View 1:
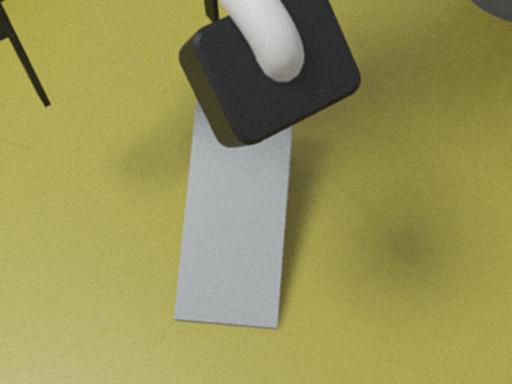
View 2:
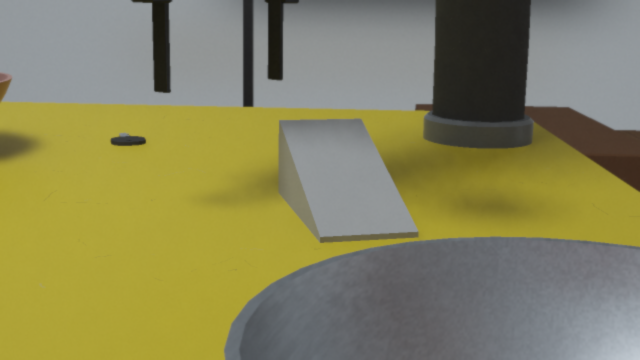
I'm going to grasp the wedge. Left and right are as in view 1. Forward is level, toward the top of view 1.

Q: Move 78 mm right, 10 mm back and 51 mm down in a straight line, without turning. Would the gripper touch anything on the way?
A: Yes
